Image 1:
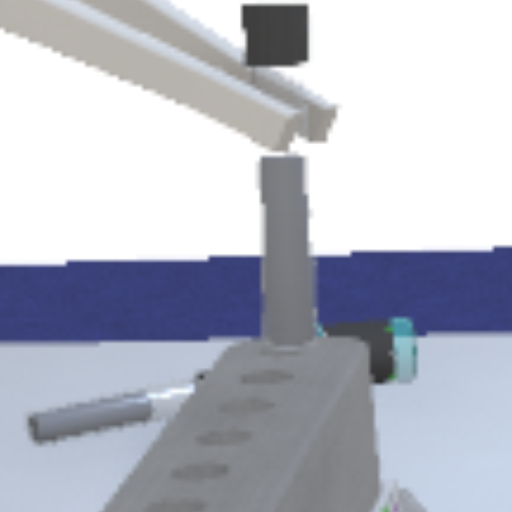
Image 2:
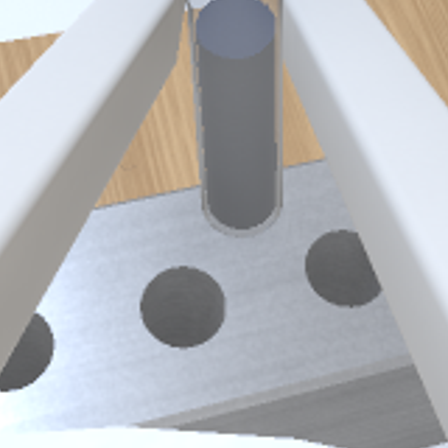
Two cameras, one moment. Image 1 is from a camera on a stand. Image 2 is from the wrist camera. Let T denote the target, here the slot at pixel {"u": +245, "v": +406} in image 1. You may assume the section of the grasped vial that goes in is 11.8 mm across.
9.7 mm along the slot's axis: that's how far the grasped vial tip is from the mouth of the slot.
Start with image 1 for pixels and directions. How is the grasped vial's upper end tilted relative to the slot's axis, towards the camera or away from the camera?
Away

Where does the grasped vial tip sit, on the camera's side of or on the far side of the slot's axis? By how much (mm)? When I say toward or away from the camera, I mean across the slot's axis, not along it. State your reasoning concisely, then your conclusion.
Image 1: tip at (291, 346), slot at (245, 406)
Image 2: tip at (242, 204), slot at (346, 267)
Let g be the gap along the axis, d the offset away from image 1's camera, and s the offset to the right in image 1
s ≈ 11.2 mm
In image 1 it looks 12.6 mm out along the axis: 0.97 g + 0.26 d = 12.6
In image 2 it looks 4.3 mm out along the axis: 0.49 g - 0.6 d + 0.63 s = 4.3
Solving: g = 9.6 mm, d = 12.5 mm
Final answer: Far side, 12.5 mm

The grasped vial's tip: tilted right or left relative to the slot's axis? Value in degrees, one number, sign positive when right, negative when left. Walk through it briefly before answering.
Tip at (291, 346)
50 mm back along its center line: (280, 123)
If it were straight, that would be at (270, 127)
The difference has a component of 10.4 px right
At about 4.57 px/mm, that's 10.4 / 4.57 = 2.3 mm
Its upper end leans asin(2.3 / 50) = 3° that way, so its tip points left
Final answer: -3

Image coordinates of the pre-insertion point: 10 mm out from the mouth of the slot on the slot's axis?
(241, 362)

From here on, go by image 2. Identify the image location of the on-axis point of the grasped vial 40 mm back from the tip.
(236, 37)

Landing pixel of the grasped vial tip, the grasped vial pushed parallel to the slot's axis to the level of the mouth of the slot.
(237, 238)

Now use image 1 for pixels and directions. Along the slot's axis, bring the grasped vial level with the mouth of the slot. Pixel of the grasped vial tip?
(295, 388)
